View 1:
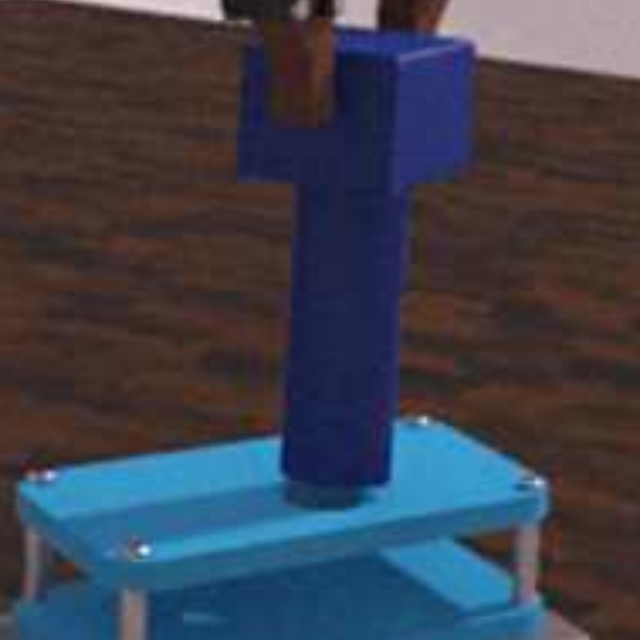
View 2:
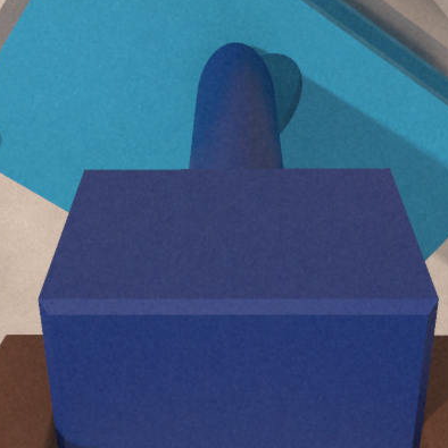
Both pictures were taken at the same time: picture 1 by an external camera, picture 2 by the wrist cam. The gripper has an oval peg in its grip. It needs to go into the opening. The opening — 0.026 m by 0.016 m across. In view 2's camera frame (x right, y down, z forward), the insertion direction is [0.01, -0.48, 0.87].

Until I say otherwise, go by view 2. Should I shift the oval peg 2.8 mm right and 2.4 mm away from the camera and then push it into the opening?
Not yet. Roll the oval peg 36 deg clockwise, as seen from its back end. Then make that move, and push it straight in.
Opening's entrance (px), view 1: (317, 493)
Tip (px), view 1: (334, 475)
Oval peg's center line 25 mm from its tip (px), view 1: (342, 360)
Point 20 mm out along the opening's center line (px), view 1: (321, 401)
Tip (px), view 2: (235, 105)
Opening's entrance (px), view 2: (250, 109)
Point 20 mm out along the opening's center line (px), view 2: (254, 152)
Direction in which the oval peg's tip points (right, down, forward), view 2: [0.03, -0.47, 0.88]
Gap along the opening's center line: 3.4 mm
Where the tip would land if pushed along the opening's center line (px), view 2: (235, 99)
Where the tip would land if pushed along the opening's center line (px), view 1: (334, 491)
